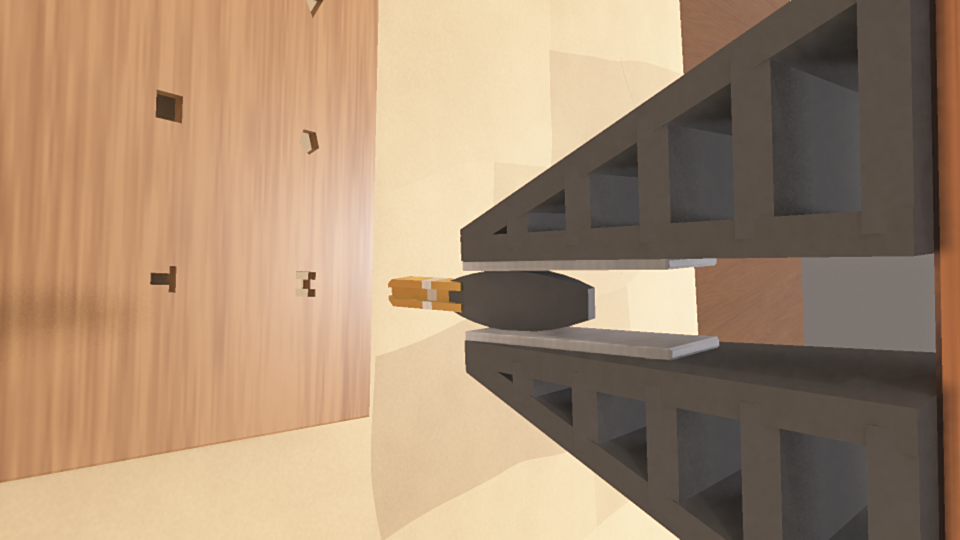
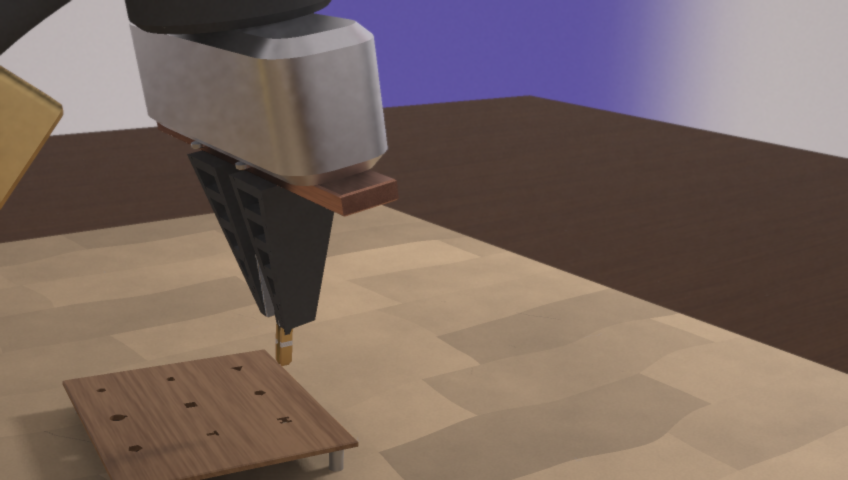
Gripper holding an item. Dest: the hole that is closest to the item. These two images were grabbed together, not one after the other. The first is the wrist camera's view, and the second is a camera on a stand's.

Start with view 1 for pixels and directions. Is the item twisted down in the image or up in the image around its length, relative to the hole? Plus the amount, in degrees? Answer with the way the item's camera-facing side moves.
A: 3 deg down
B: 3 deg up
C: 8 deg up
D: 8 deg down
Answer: D
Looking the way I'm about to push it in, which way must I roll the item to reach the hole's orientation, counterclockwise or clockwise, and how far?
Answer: Clockwise, 8°.
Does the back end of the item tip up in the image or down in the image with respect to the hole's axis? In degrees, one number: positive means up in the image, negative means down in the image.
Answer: -3
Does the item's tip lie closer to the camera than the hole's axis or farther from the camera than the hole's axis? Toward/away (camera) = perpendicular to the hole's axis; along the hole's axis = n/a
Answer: closer
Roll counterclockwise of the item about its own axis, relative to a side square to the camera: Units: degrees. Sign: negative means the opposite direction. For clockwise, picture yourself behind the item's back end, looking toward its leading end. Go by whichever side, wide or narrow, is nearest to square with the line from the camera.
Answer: 10
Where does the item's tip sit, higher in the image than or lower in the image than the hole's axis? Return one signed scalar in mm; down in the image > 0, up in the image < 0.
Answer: 1.0
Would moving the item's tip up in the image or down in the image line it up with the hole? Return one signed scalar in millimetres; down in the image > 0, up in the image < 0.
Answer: -1.0
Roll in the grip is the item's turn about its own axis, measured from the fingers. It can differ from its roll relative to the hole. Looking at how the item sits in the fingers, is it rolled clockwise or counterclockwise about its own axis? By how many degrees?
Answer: counterclockwise, 3 deg
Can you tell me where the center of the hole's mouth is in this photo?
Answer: [305, 284]
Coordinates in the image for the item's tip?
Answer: [394, 290]
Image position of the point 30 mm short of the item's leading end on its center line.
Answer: [568, 302]
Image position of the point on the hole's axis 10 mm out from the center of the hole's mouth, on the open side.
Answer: [346, 284]
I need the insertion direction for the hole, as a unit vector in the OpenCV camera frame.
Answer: [-0.81, 0.01, 0.58]
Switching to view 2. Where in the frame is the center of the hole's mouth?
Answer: [284, 420]
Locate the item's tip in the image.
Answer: [283, 364]
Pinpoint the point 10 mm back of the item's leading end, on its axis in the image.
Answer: [284, 336]
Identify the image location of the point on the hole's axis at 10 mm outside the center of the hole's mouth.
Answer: [284, 393]
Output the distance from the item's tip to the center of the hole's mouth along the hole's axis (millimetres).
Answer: 21.3 mm
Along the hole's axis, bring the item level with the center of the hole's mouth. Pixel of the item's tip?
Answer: [283, 421]
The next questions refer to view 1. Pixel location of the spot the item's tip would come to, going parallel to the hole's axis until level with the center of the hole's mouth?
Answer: [301, 290]
